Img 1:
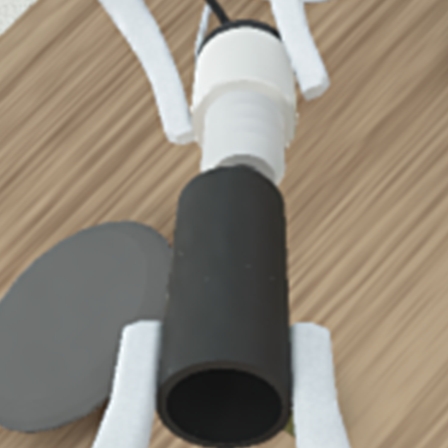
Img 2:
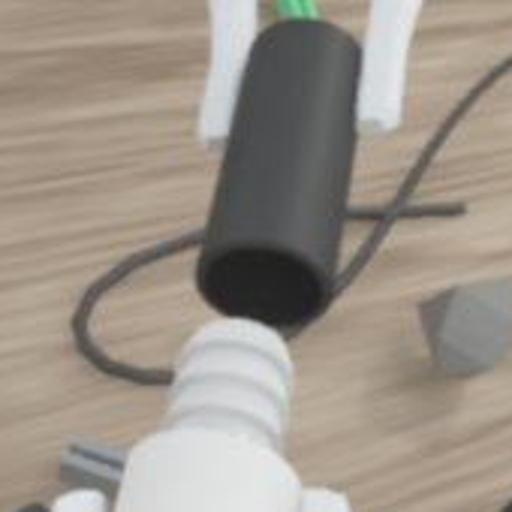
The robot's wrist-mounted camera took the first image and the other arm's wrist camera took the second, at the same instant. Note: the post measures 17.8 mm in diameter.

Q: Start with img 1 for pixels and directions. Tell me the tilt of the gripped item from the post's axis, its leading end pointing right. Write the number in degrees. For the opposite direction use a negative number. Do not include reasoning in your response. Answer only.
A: 0

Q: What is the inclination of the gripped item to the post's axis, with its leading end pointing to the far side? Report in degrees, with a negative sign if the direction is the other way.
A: 0

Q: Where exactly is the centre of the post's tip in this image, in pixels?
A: (242, 181)

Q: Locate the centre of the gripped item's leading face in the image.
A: (231, 209)

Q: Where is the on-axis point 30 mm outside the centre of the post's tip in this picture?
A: (240, 279)

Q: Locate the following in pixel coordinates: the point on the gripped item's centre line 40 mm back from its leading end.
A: (225, 359)

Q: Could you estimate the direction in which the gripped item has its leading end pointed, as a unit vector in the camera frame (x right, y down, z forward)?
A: [0.03, -0.64, 0.77]

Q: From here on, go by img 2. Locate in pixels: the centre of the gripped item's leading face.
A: (263, 288)

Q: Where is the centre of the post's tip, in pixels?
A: (240, 348)

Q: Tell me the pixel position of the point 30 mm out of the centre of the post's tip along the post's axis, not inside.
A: (270, 200)

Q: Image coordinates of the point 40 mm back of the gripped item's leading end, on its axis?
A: (298, 107)

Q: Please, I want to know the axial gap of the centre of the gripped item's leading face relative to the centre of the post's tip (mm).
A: 10.6 mm

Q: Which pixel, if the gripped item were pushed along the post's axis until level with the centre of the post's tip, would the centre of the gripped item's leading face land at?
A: (252, 343)

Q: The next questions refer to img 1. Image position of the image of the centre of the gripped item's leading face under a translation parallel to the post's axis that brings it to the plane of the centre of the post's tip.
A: (232, 177)
